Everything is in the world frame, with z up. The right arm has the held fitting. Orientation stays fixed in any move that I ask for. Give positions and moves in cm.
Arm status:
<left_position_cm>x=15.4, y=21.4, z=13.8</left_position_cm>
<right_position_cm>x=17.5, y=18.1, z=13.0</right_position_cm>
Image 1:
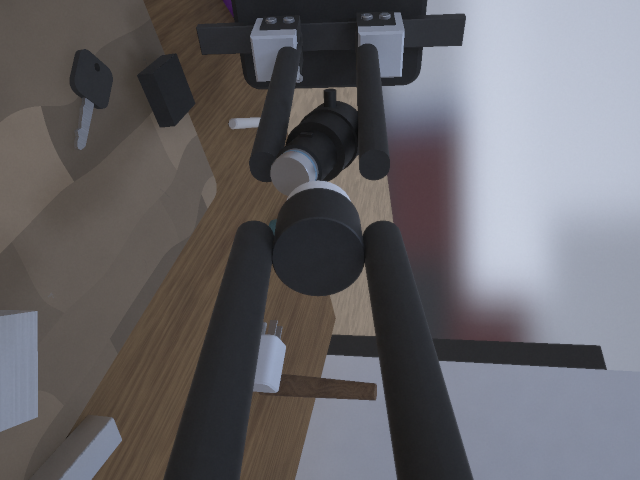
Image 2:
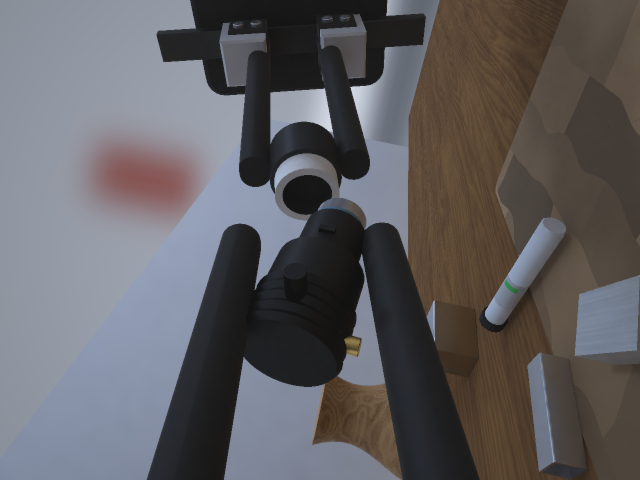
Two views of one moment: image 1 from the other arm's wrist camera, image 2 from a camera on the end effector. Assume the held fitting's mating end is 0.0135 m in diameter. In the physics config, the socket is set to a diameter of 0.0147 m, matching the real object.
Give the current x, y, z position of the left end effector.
x=15.4, y=21.4, z=13.8
